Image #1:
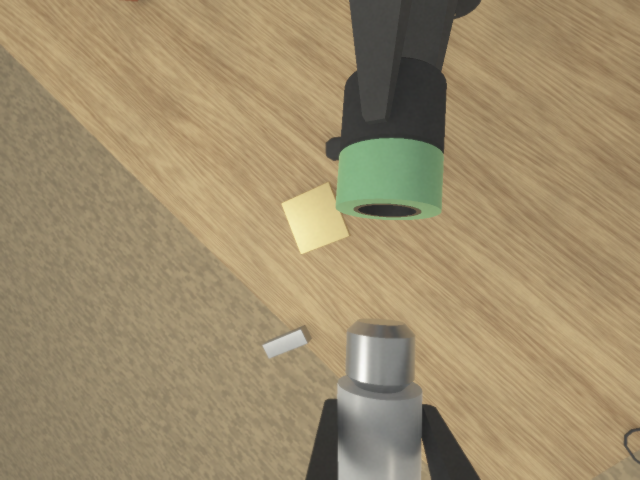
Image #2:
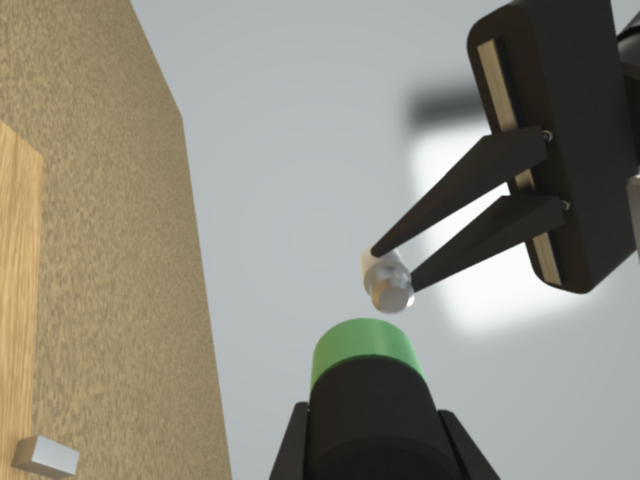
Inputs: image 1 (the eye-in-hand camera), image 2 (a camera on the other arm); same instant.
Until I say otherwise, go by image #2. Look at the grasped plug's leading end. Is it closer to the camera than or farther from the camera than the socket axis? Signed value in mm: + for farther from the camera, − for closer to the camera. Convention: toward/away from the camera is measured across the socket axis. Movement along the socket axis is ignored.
-0.6

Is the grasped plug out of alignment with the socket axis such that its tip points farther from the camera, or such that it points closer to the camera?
farther

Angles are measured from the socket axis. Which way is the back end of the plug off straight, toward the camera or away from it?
Toward the camera, by 2°.

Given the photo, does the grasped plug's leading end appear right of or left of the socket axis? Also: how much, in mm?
13.8 mm right

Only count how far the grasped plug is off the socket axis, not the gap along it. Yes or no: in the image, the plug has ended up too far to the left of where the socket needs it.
No
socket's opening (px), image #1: [386, 210]
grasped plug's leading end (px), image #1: [380, 321]
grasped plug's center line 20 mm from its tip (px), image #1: [378, 412]
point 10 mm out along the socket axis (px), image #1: [384, 246]
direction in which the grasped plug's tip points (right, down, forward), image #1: [0.05, -0.99, 0.11]
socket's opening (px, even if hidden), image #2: [363, 362]
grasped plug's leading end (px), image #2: [393, 299]
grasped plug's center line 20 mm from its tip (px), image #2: [384, 274]
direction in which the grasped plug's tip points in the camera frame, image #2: [-0.02, 0.35, -0.94]
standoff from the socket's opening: 28.8 mm
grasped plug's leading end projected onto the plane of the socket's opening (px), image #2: [412, 350]
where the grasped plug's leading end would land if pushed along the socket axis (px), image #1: [388, 199]
